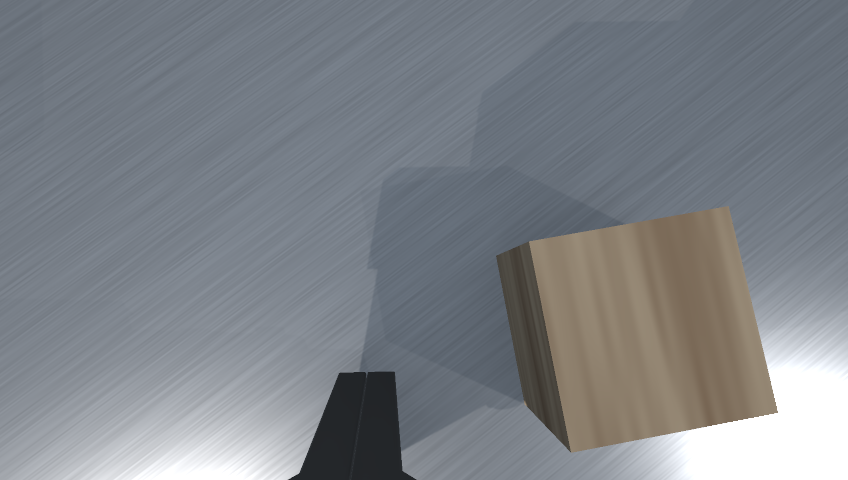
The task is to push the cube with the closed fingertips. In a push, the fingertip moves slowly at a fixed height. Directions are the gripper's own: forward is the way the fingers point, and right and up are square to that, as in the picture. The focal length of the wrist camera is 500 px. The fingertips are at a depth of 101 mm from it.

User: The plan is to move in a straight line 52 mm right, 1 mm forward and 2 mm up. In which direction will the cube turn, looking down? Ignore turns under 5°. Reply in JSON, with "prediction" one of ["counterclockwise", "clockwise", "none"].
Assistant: {"prediction": "counterclockwise"}

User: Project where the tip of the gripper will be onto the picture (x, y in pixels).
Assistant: (622, 398)

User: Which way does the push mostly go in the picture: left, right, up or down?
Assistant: right

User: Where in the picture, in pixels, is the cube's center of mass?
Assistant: (611, 319)

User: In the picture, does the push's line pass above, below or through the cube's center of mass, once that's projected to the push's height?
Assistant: Below it

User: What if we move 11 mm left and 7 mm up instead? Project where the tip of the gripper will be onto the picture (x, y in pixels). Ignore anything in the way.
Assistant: (311, 385)
